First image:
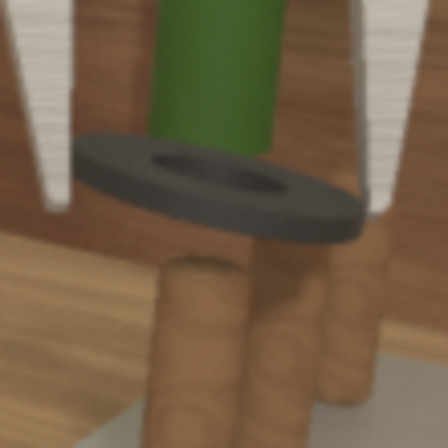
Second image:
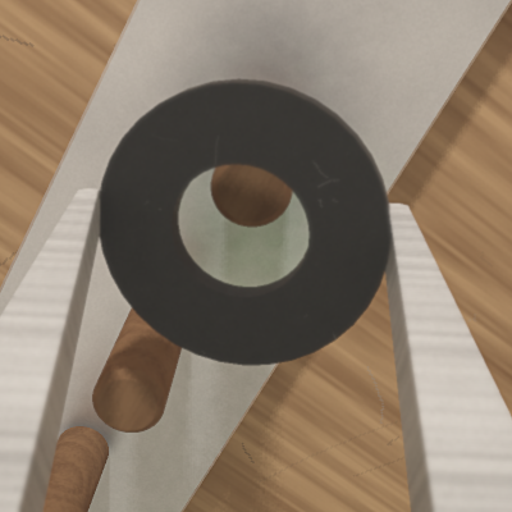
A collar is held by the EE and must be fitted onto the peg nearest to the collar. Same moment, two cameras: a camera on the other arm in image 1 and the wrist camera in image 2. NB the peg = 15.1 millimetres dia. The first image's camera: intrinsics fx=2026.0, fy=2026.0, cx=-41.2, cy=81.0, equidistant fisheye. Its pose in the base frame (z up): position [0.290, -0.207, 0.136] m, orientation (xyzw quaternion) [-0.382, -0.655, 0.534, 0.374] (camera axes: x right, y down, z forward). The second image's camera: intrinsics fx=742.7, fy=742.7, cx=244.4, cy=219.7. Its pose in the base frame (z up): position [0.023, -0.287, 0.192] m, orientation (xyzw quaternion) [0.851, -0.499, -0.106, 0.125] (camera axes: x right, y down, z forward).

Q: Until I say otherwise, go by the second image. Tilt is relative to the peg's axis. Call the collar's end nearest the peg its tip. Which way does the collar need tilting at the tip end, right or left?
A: Left
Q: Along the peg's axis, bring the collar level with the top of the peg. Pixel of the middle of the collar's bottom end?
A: [247, 206]
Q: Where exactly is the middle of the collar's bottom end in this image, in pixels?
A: [244, 224]
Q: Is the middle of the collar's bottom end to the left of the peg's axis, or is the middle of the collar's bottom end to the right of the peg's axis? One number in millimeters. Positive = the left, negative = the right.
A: 0.2
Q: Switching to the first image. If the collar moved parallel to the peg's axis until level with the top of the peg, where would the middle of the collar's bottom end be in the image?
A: [207, 260]
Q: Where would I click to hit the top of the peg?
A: [206, 264]
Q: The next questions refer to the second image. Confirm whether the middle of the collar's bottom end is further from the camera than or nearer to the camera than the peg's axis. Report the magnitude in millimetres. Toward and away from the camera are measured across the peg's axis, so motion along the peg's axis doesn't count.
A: further, 3.1 mm
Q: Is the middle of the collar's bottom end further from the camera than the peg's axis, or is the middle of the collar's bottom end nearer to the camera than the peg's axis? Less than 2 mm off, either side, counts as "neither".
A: further
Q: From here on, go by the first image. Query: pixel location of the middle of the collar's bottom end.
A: [214, 199]
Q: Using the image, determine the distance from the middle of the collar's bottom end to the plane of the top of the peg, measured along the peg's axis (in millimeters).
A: 10.0 mm
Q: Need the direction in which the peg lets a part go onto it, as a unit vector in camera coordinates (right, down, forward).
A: [-0.08, 0.99, 0.15]
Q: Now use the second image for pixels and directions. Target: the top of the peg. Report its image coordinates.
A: [251, 190]
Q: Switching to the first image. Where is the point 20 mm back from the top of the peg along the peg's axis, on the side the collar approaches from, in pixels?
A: [219, 142]
